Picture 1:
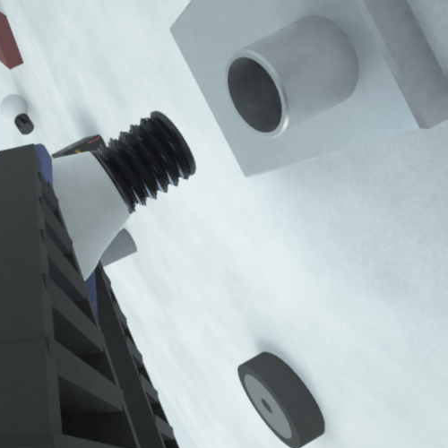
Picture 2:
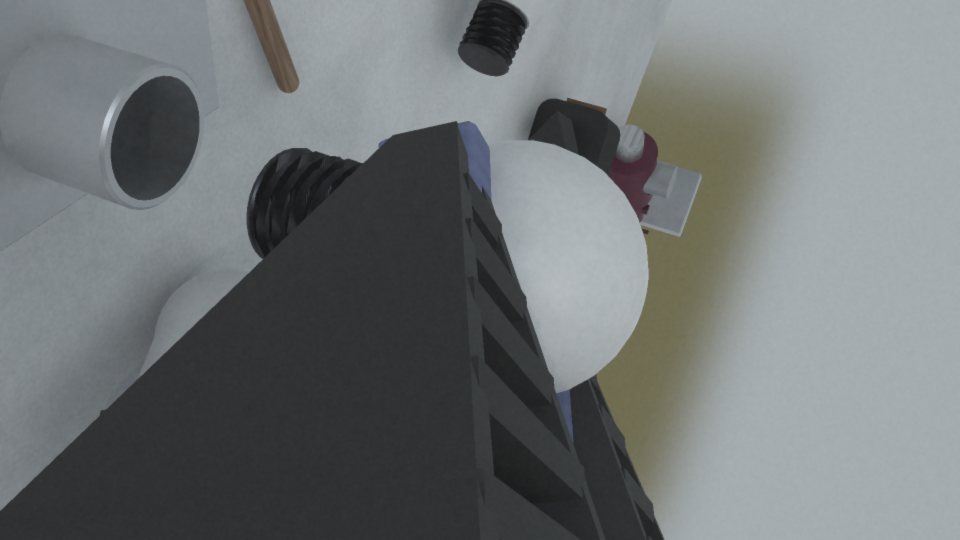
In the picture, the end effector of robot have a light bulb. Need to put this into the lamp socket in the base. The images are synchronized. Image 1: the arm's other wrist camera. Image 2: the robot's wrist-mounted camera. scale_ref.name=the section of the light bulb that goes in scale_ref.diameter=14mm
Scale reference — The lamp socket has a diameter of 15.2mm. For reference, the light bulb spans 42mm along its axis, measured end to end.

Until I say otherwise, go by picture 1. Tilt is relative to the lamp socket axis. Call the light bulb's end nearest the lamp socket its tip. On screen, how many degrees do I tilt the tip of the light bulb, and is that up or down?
5.3°, down

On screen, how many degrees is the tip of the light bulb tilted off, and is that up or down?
5.3°, up

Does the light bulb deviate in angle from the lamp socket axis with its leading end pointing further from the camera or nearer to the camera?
nearer

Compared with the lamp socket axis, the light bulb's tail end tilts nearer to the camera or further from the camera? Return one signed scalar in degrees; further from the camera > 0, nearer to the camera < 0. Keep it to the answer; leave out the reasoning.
+8.0

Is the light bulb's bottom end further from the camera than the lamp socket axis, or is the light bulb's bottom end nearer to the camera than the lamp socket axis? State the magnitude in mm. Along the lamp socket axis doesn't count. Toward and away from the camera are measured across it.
3 mm nearer

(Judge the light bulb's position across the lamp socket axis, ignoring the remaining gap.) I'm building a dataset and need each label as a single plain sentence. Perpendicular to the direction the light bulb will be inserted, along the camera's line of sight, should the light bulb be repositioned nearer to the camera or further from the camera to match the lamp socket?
It should be repositioned further from the camera.
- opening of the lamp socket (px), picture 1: (253, 95)
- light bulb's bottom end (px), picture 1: (175, 141)
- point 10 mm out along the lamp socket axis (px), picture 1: (207, 119)
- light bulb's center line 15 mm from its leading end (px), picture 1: (104, 187)
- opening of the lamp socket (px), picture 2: (157, 139)
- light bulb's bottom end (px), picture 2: (285, 206)
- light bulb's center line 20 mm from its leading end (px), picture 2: (434, 246)
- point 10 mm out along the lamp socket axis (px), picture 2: (227, 162)
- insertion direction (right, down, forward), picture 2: [-0.90, -0.31, 0.29]
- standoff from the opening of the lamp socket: 19 mm
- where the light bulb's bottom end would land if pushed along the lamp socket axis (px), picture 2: (155, 161)
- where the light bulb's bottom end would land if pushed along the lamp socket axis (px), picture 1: (262, 96)

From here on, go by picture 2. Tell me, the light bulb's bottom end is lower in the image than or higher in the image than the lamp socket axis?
lower

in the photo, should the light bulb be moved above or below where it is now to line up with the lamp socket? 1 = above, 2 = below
1
